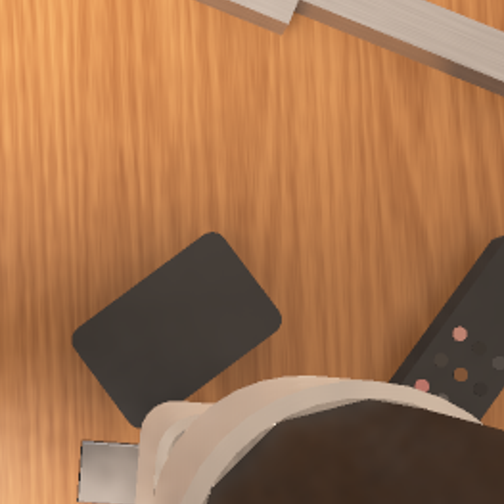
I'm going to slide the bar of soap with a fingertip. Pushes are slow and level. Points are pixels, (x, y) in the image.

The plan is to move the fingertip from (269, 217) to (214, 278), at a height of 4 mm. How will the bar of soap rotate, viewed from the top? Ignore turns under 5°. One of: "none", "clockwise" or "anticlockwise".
none
